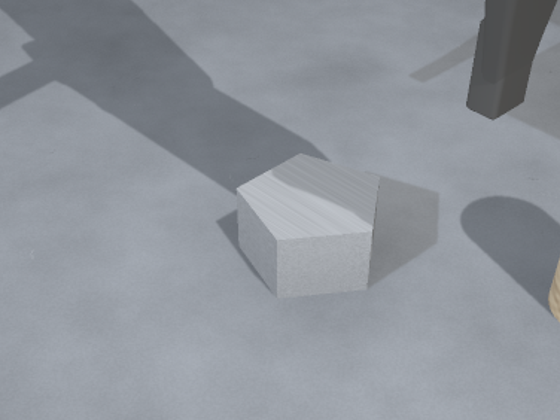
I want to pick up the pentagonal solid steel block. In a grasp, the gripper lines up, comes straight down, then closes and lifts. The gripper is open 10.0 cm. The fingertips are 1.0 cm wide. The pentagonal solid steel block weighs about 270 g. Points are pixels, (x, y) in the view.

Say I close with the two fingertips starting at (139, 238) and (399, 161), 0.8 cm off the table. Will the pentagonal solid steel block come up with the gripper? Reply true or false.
false
